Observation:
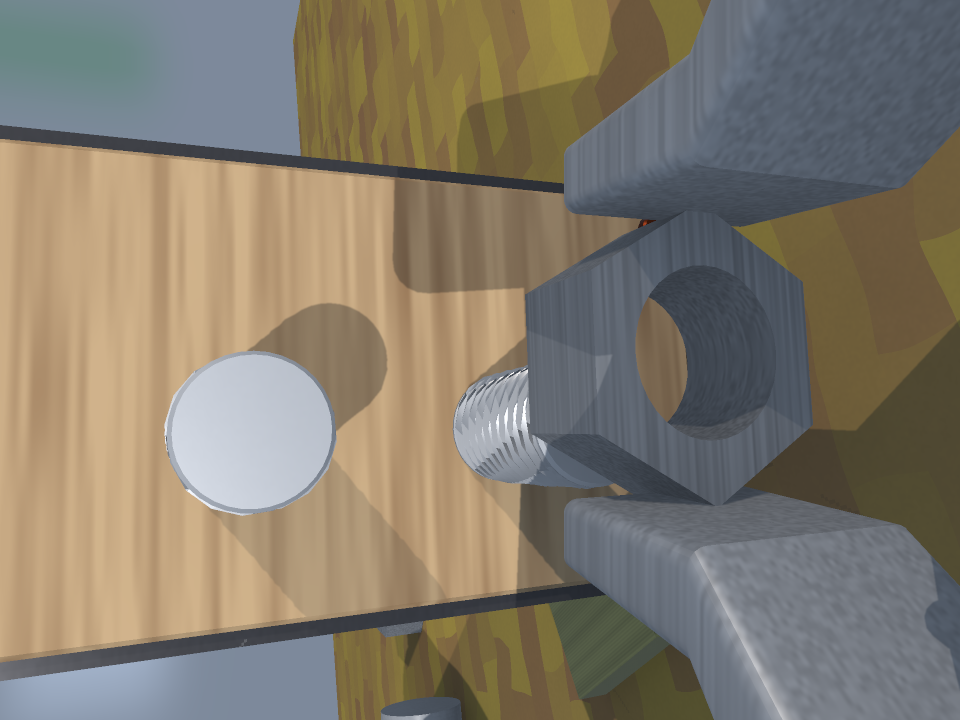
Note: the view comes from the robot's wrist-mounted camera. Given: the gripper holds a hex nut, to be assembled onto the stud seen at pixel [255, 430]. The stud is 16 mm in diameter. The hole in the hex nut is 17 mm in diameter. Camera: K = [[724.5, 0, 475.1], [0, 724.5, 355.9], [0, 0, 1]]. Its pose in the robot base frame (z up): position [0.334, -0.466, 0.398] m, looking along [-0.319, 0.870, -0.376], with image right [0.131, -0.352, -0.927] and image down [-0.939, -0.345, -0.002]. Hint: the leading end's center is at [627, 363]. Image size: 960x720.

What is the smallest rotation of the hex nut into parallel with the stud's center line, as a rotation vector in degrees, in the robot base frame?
[-1, 0, 2]
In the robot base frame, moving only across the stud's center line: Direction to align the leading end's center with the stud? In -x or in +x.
-x
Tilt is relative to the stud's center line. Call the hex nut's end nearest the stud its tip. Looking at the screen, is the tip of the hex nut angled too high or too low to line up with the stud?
Too high
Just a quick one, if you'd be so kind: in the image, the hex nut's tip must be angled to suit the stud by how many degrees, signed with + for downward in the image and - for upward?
+2°
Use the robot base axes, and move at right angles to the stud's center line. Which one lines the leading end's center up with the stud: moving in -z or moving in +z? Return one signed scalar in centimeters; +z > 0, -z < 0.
+4.05
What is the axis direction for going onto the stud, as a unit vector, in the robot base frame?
[-0.46, 0.89, 0.00]
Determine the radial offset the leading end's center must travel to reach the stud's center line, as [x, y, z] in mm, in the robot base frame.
[-5.4, -2.8, 40.5]
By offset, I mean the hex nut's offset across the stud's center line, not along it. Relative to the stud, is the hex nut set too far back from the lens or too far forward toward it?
Too far back from the lens, 40.9 mm.
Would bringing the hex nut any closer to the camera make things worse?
No
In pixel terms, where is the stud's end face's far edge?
[330, 413]
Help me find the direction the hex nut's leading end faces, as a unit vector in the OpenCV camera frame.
[-0.39, 0.09, 0.92]
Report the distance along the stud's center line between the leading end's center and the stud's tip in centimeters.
Hard to tell when looking along the axis: roughly 0.00 to 0.70 cm. A look from the side would help.
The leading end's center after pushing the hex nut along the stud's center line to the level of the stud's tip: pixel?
[617, 365]
